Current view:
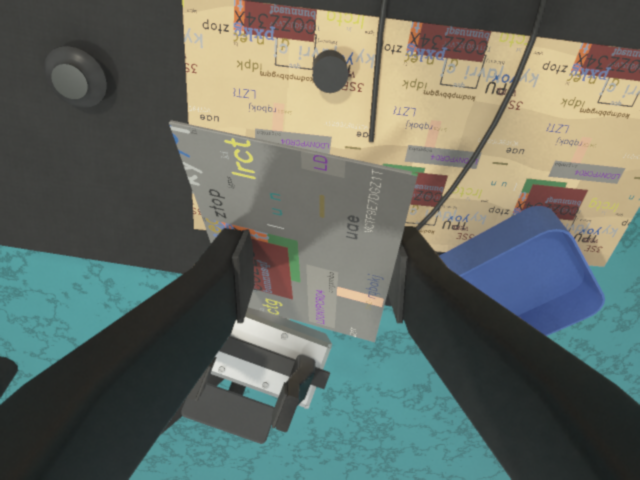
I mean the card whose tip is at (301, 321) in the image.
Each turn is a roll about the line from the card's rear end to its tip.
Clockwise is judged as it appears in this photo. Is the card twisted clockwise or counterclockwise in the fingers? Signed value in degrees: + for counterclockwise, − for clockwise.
-17
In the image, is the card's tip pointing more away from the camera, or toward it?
away
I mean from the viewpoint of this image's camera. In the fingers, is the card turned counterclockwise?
no
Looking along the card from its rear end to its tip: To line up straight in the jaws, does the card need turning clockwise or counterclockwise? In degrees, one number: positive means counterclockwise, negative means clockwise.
+17
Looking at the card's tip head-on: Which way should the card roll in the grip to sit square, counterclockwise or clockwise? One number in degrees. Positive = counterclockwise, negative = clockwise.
-17
